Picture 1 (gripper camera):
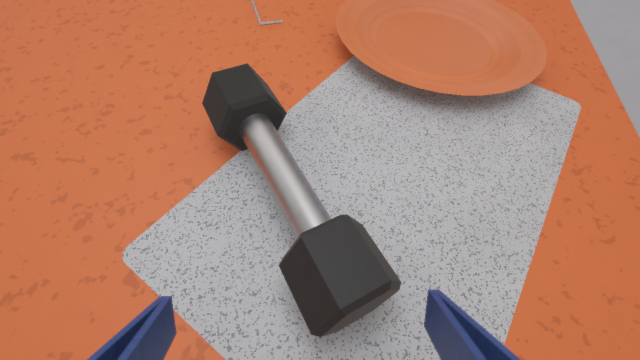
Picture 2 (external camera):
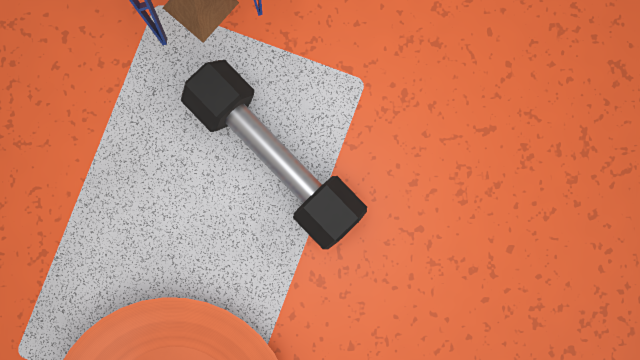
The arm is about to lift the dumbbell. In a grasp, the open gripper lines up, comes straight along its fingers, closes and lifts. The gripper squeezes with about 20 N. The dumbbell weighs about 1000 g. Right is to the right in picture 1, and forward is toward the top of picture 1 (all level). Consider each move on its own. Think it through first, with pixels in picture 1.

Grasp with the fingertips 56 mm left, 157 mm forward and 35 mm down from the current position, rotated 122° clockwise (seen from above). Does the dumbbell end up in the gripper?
Open fingertips: [187, 102] and [259, 46]
Their height above the table: 58 mm
Way in: clear.
Between the pads: nothing. They close 8 mm to the side of it.
Answer: No

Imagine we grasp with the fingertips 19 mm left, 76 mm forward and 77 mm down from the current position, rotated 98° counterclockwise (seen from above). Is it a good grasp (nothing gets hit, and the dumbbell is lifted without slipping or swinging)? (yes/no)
Open fingertips: [272, 165] and [283, 265]
Their height above the table: 16 mm
Way in: a finger hits the dumbbell at [362, 237].
Answer: no

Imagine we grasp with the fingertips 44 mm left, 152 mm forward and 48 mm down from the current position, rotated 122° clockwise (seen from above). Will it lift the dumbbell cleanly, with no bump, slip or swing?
Open fingertips: [211, 124] and [276, 67]
Their height above the table: 45 mm
Way in: clear.
The fingers overlap it by 10 mm from their tips.
They meet a corner or a slope.
That's too steep for friction to hold.
Answer: No.

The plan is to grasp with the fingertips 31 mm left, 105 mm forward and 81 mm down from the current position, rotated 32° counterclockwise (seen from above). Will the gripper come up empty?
Open fingertips: [214, 200] and [307, 155]
Their height above the table: 11 mm
Way in: clear.
The fingers overlap it by 45 mm from their tips.
Width at the pads: 24 mm
Once gripped, the pads press on it head-on.
Weight: about 1000 g
Center of mass: [283, 176]
The pads can hold that.
Answer: No.
